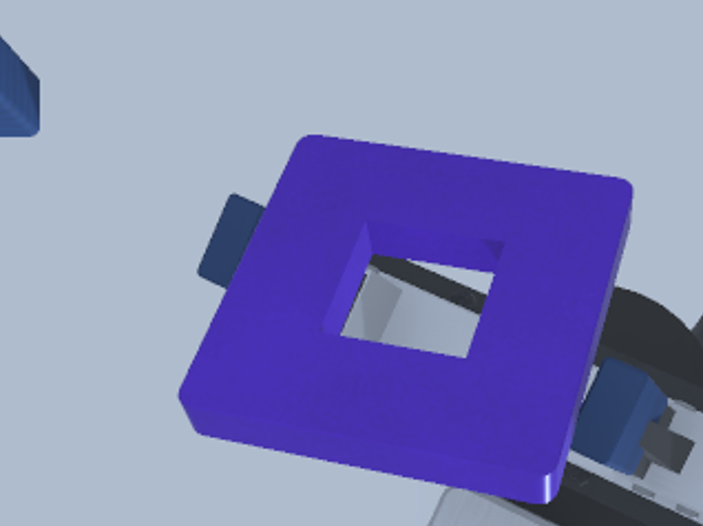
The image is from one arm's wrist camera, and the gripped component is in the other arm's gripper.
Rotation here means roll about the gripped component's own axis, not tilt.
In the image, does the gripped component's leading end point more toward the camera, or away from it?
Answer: Toward

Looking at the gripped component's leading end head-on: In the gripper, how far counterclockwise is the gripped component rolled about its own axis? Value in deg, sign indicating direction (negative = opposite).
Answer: 15
